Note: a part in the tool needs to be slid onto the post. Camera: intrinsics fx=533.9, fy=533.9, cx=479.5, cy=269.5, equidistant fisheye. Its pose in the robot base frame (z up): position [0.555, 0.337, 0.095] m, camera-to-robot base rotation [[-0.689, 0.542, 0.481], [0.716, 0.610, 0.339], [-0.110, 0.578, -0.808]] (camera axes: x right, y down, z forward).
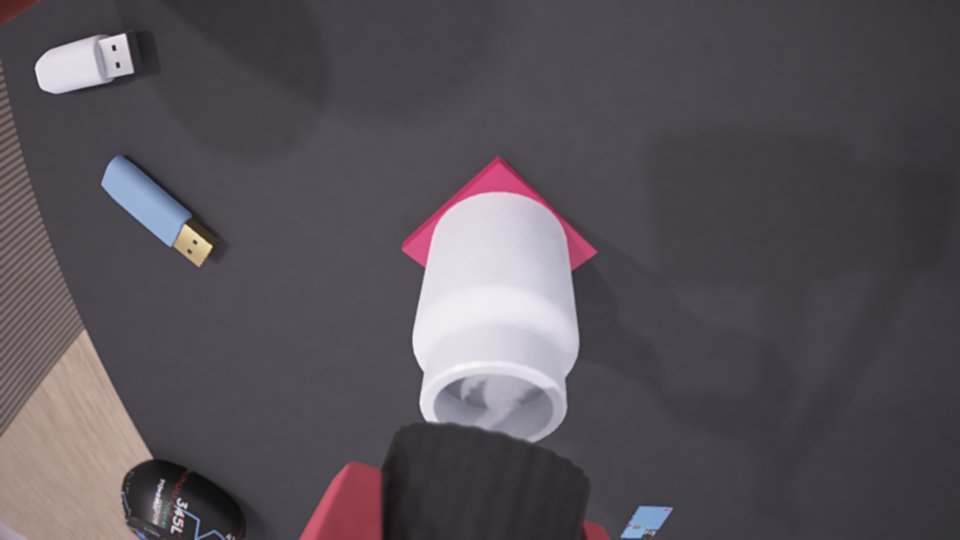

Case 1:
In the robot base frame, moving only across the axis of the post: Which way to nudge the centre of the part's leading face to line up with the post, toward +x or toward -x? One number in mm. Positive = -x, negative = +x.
-3
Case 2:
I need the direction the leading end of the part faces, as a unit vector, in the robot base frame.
[-0.29, -0.05, -0.96]
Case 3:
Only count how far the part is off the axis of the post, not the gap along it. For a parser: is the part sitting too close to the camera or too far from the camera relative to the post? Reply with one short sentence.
It is too close to the camera.
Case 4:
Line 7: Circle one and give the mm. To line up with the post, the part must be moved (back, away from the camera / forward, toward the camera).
Back, away from the camera, 4 mm
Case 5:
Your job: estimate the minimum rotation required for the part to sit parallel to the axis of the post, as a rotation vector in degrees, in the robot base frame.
[-2, -17, 1]
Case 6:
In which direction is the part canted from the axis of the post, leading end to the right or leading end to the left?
right
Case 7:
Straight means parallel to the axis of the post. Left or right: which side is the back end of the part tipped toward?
Left
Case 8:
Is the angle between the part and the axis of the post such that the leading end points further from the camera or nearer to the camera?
nearer
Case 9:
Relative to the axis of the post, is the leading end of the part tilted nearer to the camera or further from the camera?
nearer
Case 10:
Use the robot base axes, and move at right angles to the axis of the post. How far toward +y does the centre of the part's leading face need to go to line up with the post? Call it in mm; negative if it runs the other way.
3
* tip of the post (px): (493, 411)
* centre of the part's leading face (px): (490, 468)
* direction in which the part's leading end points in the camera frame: [0.27, -0.74, 0.62]
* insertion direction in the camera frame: [0.05, -0.63, 0.78]
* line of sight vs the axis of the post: 54°
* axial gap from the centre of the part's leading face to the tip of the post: 16 mm
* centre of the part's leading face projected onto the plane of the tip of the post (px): (493, 399)
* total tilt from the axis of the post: 17°
